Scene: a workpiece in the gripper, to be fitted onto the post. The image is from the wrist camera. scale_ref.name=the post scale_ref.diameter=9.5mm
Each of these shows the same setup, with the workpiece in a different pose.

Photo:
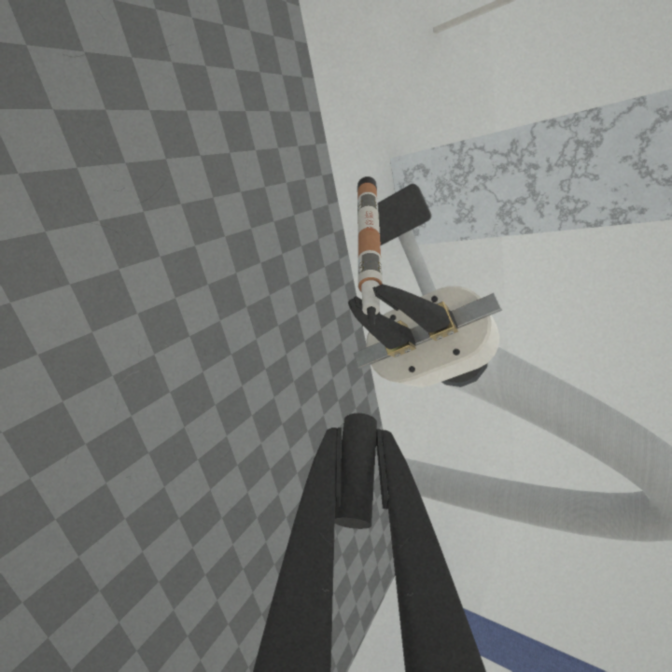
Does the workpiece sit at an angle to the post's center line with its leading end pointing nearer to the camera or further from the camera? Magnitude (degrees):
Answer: 0°
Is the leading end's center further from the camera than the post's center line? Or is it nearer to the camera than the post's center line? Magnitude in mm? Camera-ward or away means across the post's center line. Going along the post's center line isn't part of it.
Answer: nearer, 1.1 mm
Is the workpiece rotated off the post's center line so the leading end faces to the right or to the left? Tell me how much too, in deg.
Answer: right, 5°
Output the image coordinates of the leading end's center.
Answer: (360, 420)
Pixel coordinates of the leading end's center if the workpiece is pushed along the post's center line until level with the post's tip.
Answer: (359, 324)

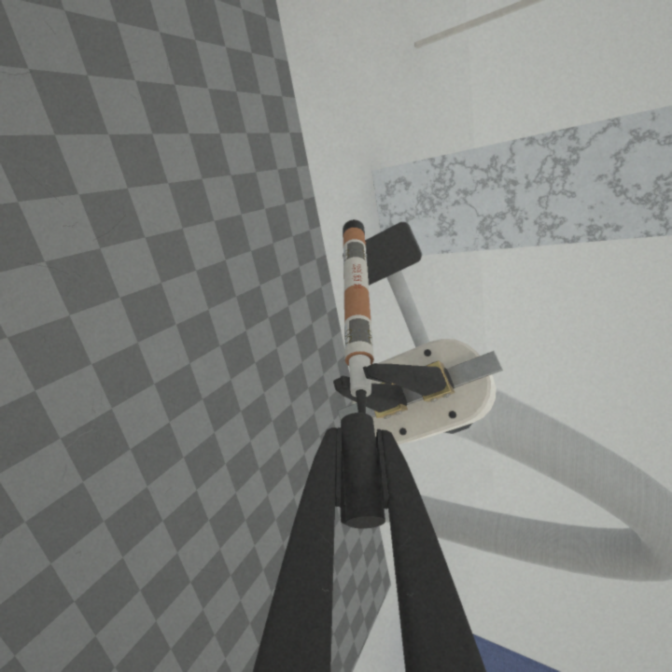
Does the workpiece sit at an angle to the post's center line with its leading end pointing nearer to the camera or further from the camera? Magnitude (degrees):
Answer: further, 1°
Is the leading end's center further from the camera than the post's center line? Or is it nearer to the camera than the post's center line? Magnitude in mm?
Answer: 0.0 mm
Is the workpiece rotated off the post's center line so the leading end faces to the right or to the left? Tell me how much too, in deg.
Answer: left, 3°
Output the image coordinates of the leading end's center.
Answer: (356, 420)
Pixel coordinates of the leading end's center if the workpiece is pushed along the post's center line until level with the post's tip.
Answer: (356, 415)

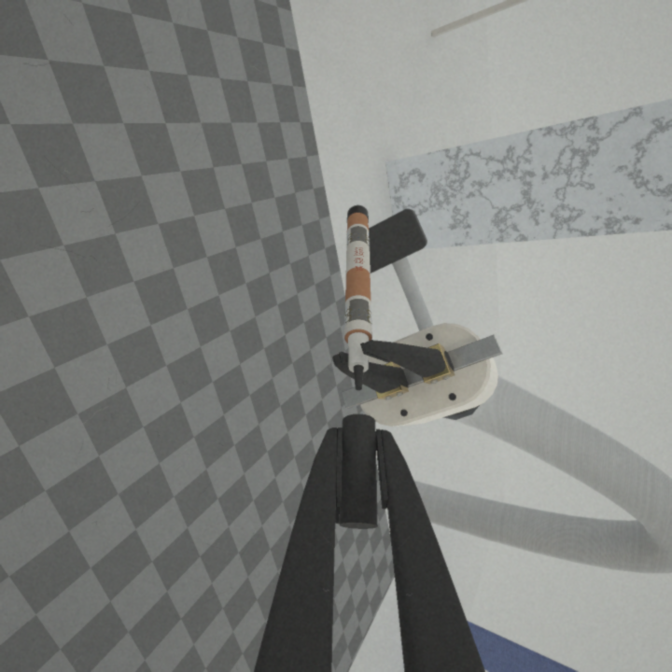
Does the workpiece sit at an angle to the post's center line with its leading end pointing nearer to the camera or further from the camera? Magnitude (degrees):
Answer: nearer, 5°
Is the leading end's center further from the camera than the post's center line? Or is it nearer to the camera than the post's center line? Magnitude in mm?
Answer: nearer, 0.6 mm
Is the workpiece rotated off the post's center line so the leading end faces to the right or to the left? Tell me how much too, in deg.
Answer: right, 1°
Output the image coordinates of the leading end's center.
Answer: (358, 420)
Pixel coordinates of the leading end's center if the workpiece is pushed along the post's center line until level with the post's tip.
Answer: (358, 388)

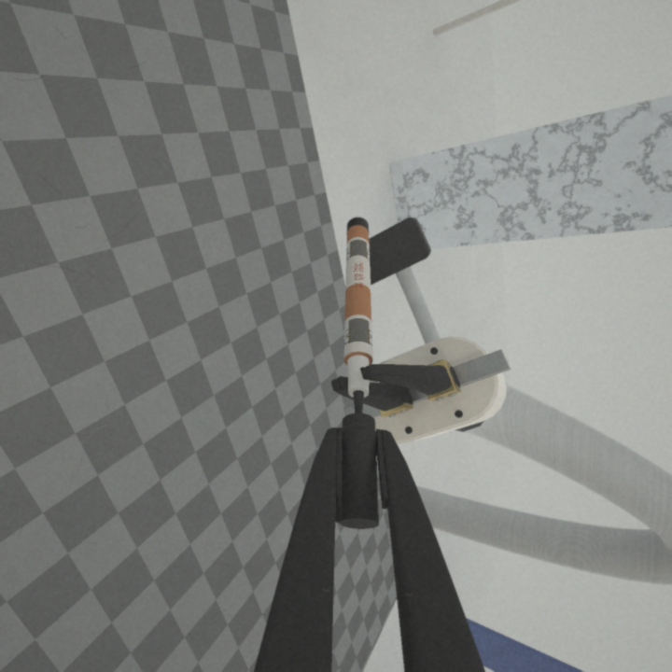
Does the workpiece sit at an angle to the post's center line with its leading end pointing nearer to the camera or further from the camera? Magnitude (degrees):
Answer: 0°
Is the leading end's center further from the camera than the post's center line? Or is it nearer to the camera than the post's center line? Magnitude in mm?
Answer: 0.0 mm
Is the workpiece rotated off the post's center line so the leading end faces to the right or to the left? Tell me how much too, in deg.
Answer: 0°
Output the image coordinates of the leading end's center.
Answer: (358, 420)
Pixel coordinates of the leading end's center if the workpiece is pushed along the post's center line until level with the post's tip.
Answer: (358, 416)
